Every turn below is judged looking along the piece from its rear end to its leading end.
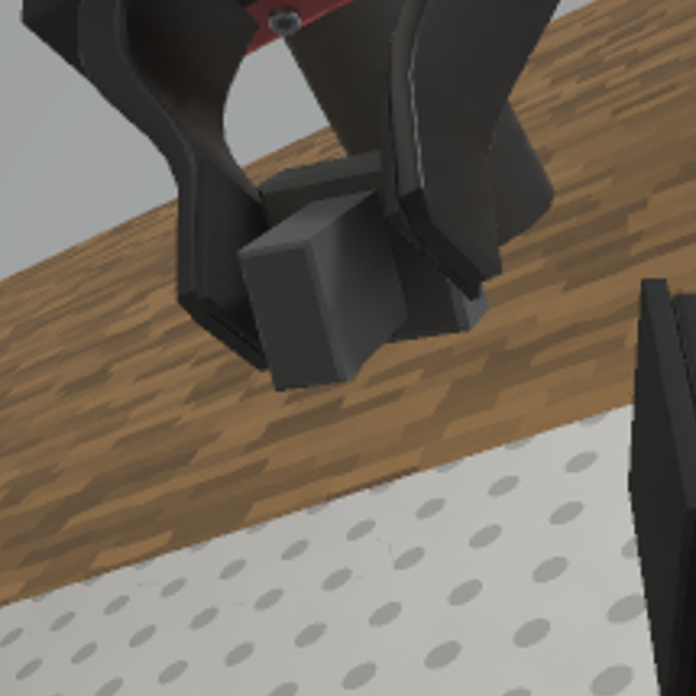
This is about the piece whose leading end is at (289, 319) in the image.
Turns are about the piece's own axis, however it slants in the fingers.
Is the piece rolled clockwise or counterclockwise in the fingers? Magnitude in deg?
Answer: counterclockwise, 13 degrees
